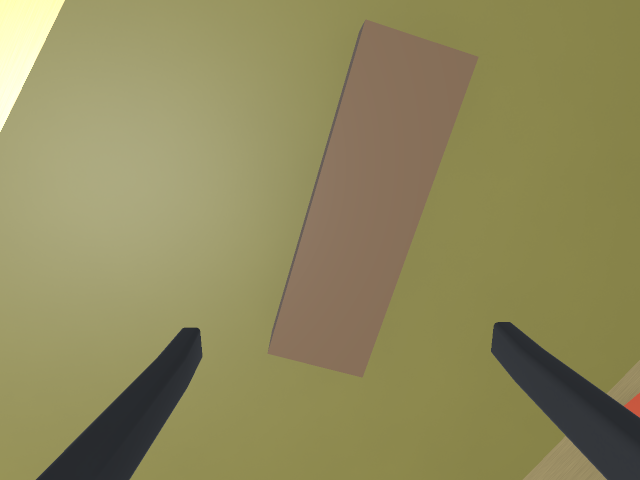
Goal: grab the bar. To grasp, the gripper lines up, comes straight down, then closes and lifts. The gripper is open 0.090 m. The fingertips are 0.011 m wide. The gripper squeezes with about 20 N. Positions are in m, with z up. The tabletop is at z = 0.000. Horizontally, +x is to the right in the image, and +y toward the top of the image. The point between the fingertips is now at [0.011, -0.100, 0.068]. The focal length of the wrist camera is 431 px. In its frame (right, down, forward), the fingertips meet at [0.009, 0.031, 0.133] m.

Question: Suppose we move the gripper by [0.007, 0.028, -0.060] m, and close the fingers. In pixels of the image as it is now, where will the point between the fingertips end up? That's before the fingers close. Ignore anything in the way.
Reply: [354, 212]

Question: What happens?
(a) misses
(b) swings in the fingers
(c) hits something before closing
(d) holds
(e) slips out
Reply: d

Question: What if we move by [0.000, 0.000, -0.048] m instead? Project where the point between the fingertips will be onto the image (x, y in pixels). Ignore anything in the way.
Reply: [338, 284]
